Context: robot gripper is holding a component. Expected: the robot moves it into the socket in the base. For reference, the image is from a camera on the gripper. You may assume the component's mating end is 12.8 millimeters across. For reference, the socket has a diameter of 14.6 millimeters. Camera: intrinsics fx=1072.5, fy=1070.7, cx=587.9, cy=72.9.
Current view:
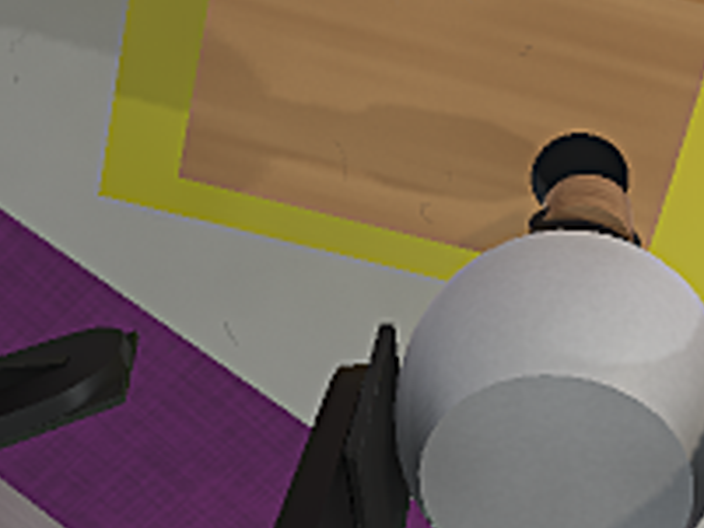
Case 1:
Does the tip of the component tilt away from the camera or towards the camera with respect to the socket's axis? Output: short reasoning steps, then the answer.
If it were straight, the component would be seen about 24° from end-on
It's seen about 29° from end-on
Its rear end leans 29 - 24 = 5° away from the camera, so its tip points towards the camera
=> towards
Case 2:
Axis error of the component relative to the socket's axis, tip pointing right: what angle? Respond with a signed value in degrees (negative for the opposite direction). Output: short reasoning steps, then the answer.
Tip at (589, 203)
50 mm back along its center line: (560, 447)
If it were straight, that would be at (587, 411)
The difference has a component of 26.8 px left
At about 10.24 px/mm, that's 26.8 / 10.24 = 2.6 mm
Its rear end leans asin(2.6 / 50) = 3° that way, so its tip points right
=> 3
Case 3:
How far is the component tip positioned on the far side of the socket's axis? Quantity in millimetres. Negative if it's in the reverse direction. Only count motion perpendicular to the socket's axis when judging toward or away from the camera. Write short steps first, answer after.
Tip at (589, 203), socket at (580, 179)
Gap along the axis ≈ 7.2 mm
Pushed straight in, it lands at (589, 183)
Its miss has a component of 4.2 px away from the camera
Scale that way ≈ 6.27 px/mm
Offset = 4.2 / 6.27 = 0.7 mm
=> 0.7
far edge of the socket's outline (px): (579, 224)
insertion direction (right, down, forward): [0.00, -0.29, 0.96]
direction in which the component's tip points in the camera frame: [0.06, -0.37, 0.93]
